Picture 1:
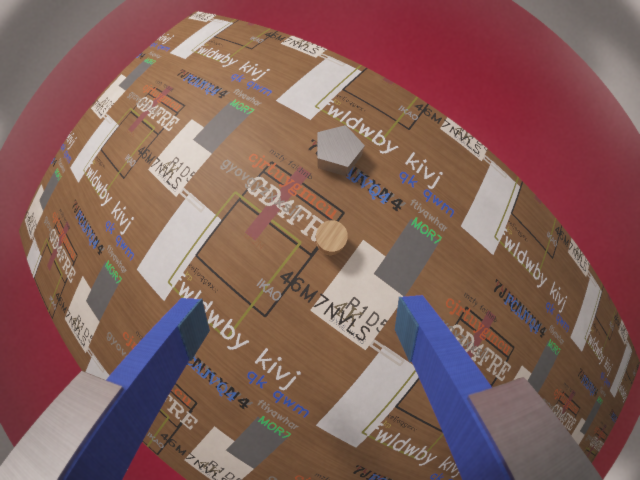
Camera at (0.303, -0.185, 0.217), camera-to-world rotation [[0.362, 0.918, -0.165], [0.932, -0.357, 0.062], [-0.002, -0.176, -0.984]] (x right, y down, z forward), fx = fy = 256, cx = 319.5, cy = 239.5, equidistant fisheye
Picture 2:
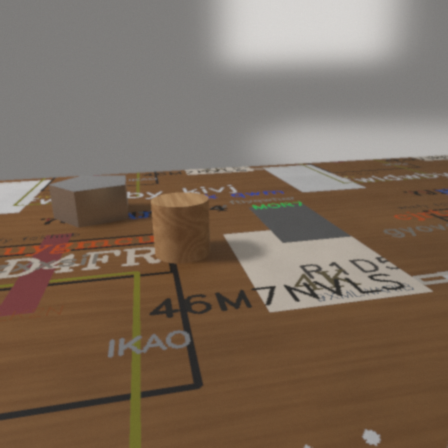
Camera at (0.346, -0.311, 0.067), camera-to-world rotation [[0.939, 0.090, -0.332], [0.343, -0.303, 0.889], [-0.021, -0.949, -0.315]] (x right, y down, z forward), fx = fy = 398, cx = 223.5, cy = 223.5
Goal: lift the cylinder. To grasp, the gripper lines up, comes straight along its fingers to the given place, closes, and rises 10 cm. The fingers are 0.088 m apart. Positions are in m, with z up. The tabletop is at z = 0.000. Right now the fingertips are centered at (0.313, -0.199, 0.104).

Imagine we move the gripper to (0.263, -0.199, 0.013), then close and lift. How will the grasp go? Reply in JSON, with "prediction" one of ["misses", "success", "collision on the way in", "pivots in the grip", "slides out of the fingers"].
{"prediction": "collision on the way in"}

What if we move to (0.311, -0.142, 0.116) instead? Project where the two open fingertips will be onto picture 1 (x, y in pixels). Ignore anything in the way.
(317, 268) and (502, 259)

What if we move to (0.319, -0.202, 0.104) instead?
(205, 328) and (394, 327)

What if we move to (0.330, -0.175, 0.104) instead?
(265, 334) and (451, 323)

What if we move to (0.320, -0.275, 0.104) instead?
(112, 358) and (248, 384)

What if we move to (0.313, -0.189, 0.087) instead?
(236, 306) and (404, 302)

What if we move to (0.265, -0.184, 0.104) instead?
(204, 211) and (385, 206)

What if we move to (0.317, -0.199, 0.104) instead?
(209, 322) and (399, 320)

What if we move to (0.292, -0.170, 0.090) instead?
(253, 256) and (421, 252)
